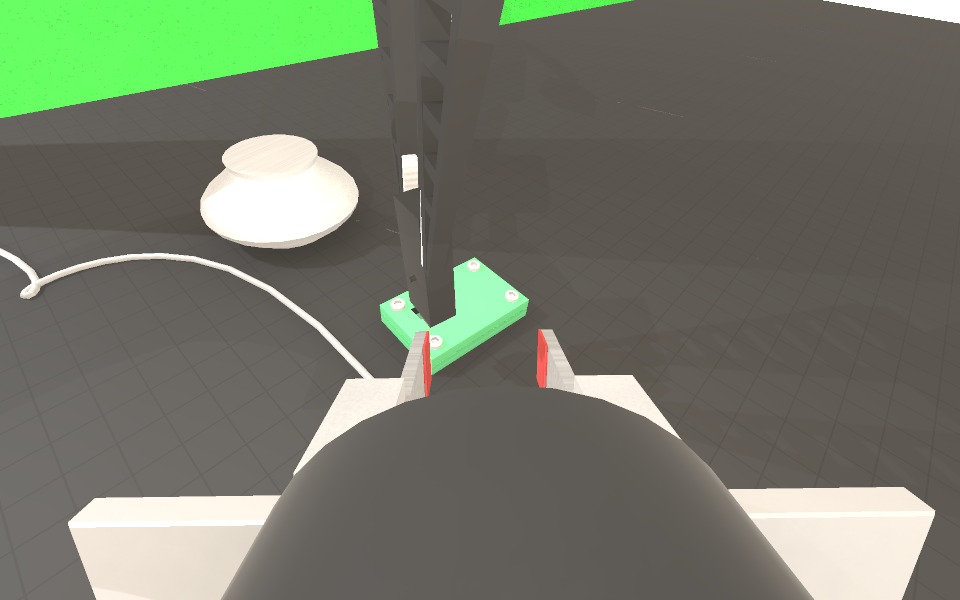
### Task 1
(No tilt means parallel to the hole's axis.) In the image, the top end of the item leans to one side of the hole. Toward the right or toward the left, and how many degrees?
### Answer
Toward the left, 4.3°
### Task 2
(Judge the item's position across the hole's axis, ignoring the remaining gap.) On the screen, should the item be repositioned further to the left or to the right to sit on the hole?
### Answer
It should be repositioned further to the left.
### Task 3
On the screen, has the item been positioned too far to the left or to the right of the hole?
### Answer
It has been positioned too far to the right.
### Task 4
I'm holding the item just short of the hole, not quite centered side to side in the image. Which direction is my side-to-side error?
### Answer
Rightward.
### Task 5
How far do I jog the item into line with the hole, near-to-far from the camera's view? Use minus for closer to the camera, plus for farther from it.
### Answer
+19 mm
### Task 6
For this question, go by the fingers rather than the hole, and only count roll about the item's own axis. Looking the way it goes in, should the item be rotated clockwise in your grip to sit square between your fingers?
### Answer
Yes
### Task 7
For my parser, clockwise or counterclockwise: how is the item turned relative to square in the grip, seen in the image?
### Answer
counterclockwise
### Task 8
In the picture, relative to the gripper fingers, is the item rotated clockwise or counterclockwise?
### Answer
It's rotated counterclockwise.
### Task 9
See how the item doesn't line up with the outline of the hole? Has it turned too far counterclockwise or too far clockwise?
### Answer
clockwise
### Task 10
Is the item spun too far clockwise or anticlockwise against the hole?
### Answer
clockwise
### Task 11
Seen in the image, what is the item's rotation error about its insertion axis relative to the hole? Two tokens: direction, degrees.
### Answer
clockwise 7.4
